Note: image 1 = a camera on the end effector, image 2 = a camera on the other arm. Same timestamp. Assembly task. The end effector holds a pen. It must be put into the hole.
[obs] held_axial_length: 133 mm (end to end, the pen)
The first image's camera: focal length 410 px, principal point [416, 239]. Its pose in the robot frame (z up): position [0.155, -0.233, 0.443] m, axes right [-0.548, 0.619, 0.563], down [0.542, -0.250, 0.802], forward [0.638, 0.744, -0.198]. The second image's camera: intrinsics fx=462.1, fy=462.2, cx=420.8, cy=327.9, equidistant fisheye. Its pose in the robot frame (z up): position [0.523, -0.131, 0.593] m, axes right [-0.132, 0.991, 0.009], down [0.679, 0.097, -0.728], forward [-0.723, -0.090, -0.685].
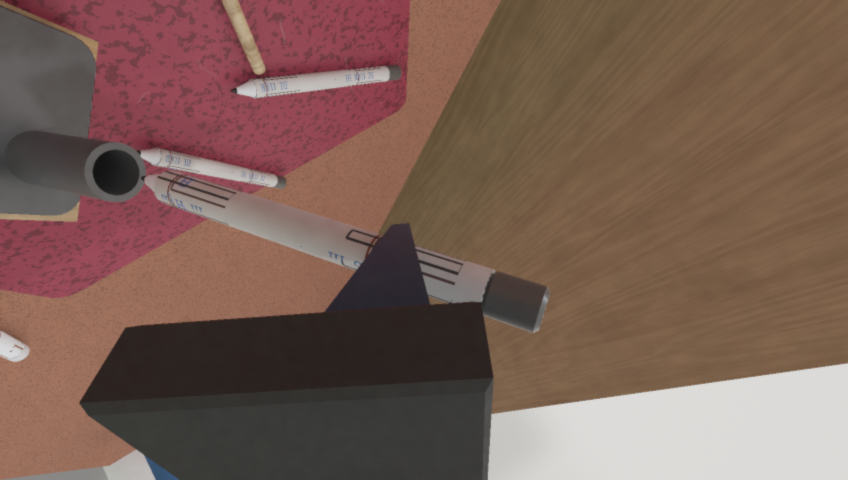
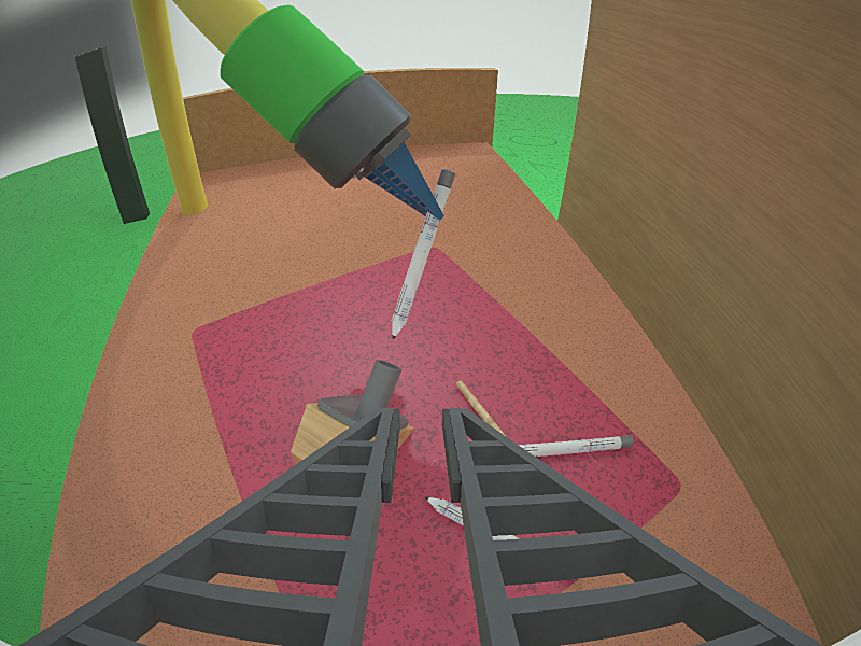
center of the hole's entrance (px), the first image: [117, 172]
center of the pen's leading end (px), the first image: [142, 177]
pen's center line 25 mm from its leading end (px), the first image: [196, 195]
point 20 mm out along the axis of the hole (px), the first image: [157, 180]
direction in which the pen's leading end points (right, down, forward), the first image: [-0.90, -0.27, 0.34]
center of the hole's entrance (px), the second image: [388, 364]
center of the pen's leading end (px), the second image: [393, 339]
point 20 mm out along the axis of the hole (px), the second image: [398, 340]
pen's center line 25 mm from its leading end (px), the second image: [403, 307]
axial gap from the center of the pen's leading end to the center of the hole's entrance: 19 mm
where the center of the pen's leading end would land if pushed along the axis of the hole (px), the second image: [383, 362]
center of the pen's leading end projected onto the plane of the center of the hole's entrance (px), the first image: [103, 170]
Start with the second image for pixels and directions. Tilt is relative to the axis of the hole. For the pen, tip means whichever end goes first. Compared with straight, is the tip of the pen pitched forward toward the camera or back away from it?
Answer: The tip is pitched back away from the camera.
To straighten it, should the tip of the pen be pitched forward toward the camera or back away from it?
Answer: The tip should be pitched forward toward the camera.
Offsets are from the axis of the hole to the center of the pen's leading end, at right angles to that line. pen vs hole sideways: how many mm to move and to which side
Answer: 4 mm, right
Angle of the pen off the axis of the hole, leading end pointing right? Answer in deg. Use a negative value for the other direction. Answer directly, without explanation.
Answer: 3
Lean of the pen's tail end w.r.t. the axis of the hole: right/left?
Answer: left
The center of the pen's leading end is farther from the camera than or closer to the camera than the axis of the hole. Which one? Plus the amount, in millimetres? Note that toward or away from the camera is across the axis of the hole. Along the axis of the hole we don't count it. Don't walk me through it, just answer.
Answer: 2 mm farther
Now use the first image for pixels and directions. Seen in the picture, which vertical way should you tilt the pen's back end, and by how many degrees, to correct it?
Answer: Up, 6°
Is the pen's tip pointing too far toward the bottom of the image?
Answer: No
